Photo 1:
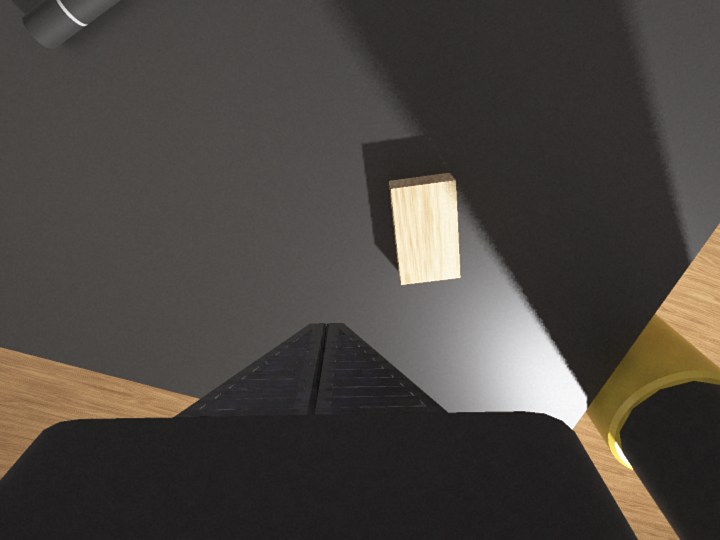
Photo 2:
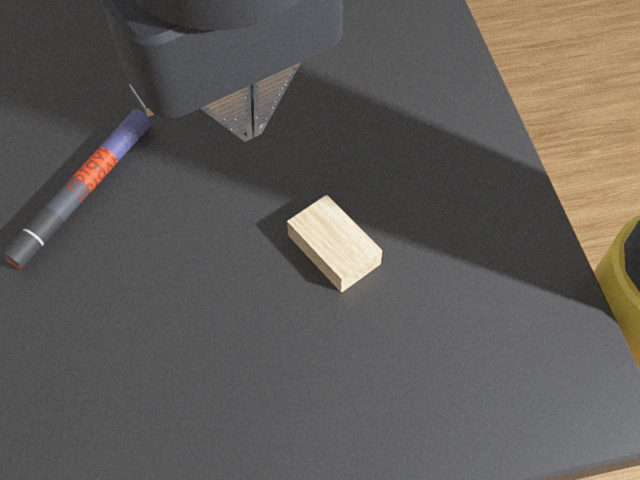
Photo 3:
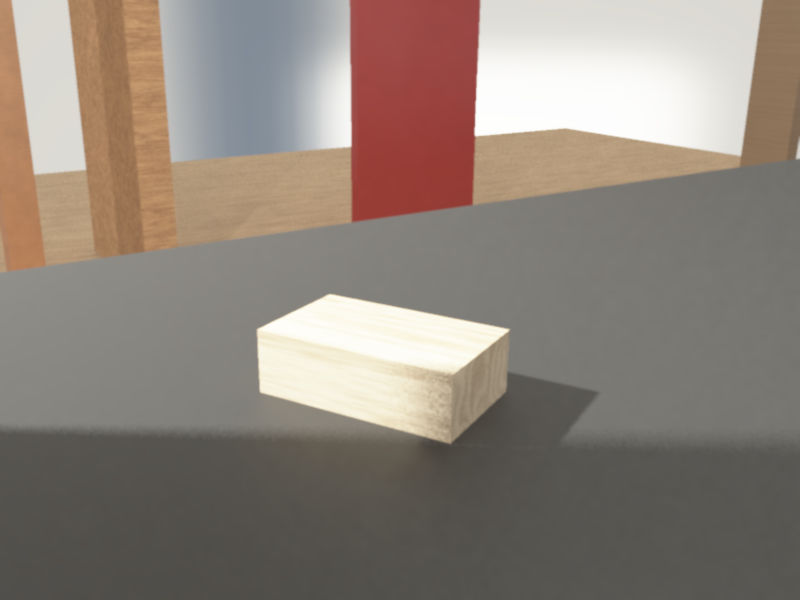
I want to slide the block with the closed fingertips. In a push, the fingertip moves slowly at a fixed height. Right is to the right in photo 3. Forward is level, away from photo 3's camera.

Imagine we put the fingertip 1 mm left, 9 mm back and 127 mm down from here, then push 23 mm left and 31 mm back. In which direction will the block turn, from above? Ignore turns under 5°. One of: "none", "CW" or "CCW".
CW
